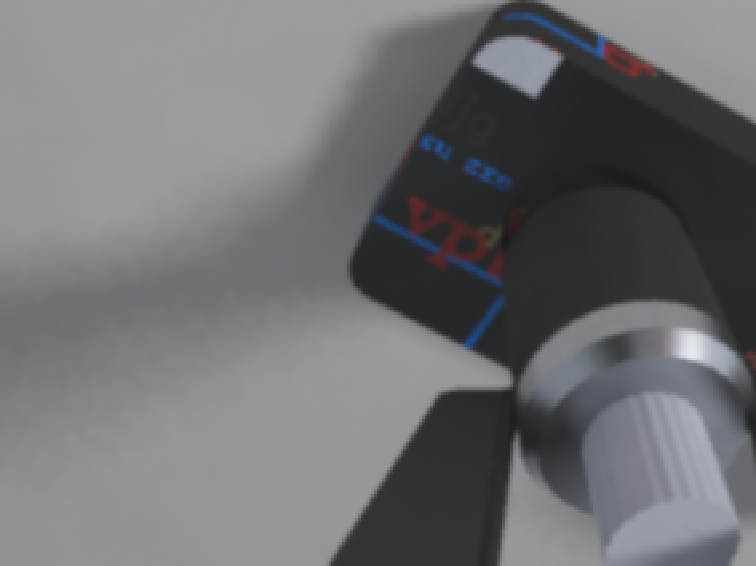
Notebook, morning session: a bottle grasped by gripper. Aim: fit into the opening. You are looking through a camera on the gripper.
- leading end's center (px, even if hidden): [594, 258]
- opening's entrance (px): [594, 246]
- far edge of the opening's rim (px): [592, 321]
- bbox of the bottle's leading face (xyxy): [514, 189, 672, 323]
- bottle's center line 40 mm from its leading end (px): [668, 533]
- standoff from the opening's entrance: 3.7 mm
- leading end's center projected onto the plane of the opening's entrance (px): [594, 241]
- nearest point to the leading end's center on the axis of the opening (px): [594, 263]

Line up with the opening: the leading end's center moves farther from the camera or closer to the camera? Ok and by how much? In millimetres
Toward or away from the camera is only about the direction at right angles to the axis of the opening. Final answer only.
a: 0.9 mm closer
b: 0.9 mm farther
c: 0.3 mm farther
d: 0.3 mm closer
b

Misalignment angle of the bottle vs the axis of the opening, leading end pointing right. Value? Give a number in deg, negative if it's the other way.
-12.2

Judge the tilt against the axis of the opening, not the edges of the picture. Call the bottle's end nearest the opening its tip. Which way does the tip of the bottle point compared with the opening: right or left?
Left
